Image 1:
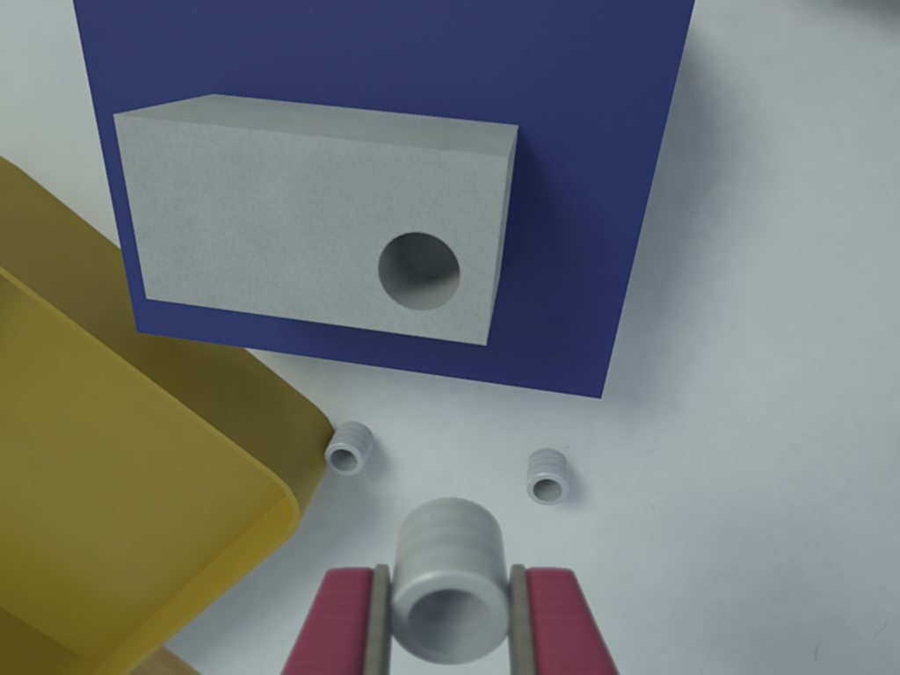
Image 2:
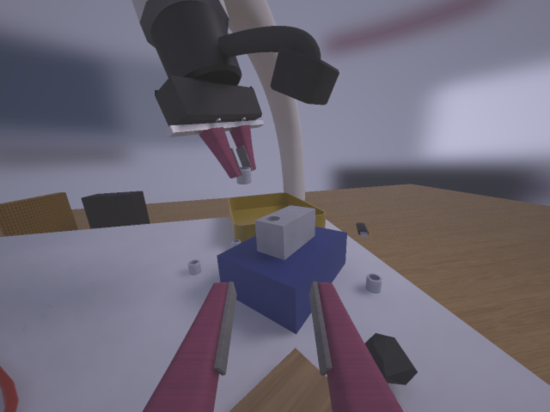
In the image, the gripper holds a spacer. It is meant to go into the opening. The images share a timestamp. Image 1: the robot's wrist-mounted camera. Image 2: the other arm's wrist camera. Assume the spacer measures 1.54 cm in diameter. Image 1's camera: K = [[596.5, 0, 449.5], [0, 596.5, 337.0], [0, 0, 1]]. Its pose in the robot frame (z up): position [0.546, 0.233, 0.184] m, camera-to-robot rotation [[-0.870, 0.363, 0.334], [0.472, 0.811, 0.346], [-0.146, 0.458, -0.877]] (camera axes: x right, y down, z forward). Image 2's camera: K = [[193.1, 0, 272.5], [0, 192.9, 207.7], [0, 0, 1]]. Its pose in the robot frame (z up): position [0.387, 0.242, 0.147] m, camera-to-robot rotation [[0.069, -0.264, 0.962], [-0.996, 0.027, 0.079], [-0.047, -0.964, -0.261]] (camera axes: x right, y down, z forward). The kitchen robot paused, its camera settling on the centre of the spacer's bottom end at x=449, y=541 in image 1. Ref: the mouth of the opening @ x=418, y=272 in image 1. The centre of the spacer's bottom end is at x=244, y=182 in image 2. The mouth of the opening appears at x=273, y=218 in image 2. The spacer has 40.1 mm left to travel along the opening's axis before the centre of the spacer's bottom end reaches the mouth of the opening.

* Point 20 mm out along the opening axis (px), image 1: x=394, y=318
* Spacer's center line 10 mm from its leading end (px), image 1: x=449, y=593
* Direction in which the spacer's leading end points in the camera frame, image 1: [0.00, -0.36, 0.93]
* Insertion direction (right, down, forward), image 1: [0.15, -0.46, 0.88]
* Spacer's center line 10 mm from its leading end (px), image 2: x=243, y=172
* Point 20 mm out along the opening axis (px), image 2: x=272, y=200
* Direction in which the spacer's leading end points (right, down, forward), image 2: [0.03, 0.90, 0.43]
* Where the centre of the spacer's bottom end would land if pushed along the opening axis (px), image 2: x=247, y=218
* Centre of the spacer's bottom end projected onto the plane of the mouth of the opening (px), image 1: x=478, y=393

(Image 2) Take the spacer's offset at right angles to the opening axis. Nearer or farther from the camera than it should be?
farther

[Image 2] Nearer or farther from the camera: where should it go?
nearer

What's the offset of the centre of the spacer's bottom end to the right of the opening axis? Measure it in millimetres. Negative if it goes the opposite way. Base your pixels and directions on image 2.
-27.6

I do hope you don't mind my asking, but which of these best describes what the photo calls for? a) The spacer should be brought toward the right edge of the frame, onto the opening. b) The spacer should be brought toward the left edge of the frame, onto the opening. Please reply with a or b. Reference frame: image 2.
a

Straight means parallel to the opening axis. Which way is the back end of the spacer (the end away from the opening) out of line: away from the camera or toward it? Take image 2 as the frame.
Toward it

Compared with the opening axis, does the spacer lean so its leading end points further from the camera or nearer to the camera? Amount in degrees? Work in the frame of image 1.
Further, 8.5°
